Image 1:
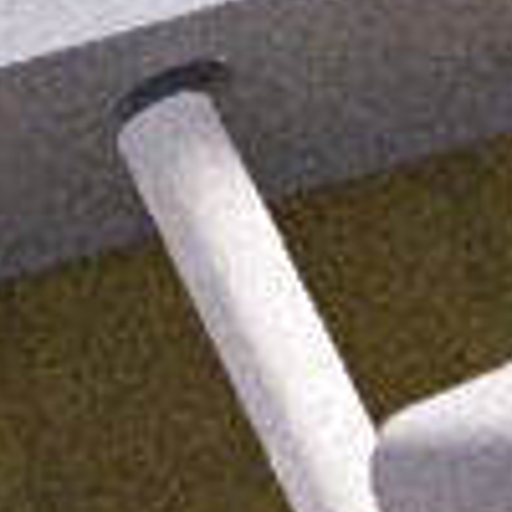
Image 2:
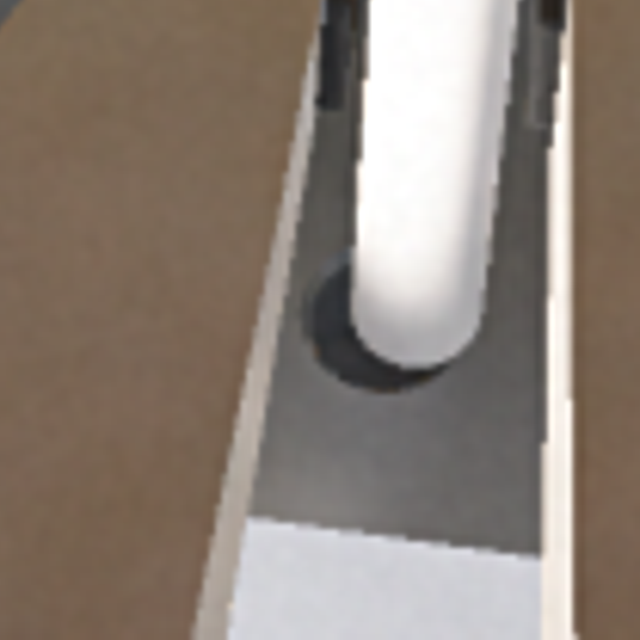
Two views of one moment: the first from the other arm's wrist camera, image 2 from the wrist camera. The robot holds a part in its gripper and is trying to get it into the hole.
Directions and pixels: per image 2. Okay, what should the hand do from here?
Swing the part's back end 6.4 degrees to the right, pivoting on its tip. Move the part 2.2 mm to the left. Then push it straight in.
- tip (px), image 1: (162, 120)
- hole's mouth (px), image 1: (176, 92)
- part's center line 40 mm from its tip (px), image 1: (349, 504)
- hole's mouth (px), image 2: (381, 316)
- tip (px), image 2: (416, 305)
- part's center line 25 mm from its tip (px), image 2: (439, 69)
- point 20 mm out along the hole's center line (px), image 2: (431, 134)
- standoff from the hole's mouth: 2.4 mm
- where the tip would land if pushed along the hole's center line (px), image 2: (410, 326)
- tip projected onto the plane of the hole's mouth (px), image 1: (154, 96)
